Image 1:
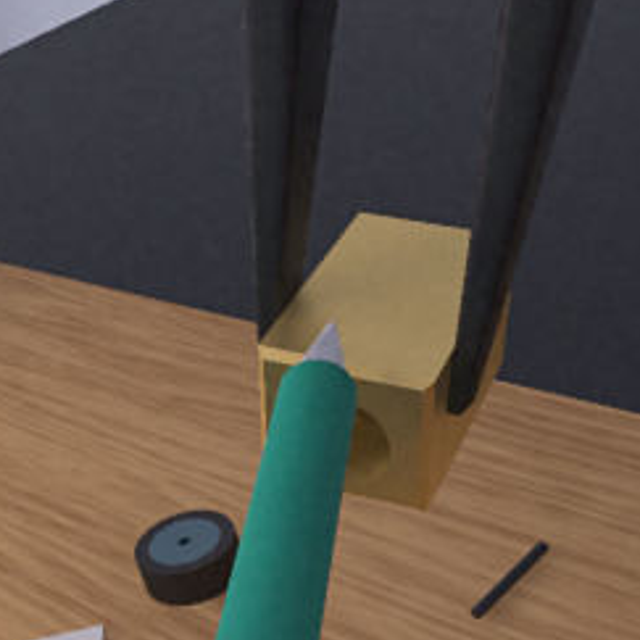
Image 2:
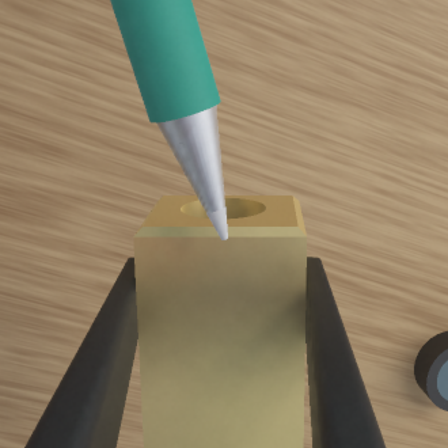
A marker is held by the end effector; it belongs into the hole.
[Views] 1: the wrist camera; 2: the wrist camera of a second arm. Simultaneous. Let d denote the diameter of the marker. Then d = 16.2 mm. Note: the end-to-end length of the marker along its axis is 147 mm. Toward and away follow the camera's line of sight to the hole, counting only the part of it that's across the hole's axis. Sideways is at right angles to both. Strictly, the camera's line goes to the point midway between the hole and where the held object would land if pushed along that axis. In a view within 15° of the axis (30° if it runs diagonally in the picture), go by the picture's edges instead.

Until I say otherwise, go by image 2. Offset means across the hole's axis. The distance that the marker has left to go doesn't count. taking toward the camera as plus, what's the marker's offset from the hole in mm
+33.0 mm
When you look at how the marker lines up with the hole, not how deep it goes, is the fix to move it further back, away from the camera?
Yes
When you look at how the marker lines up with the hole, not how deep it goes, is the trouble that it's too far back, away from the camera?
No
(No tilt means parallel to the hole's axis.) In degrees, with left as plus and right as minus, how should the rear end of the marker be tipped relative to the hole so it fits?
-15°
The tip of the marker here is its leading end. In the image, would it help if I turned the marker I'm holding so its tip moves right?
No
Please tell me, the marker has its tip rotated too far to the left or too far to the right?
Too far to the right.
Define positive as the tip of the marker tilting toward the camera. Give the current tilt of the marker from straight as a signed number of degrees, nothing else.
-3
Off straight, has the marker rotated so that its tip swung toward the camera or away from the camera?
Away from the camera
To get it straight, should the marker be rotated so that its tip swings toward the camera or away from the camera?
Toward the camera
